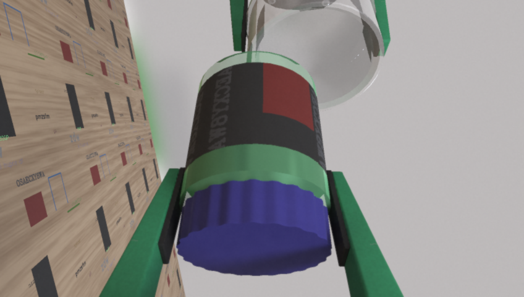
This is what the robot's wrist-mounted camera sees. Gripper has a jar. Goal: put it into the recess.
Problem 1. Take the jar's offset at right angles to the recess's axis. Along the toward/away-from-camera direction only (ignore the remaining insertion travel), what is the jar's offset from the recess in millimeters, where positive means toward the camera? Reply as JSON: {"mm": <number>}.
{"mm": -2.8}

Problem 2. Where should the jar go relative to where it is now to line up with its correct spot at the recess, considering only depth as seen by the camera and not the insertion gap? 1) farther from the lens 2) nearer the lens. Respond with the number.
2

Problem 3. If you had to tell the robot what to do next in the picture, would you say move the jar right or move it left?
I'd say move it right.

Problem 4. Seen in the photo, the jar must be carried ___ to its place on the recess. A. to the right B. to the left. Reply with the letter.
A
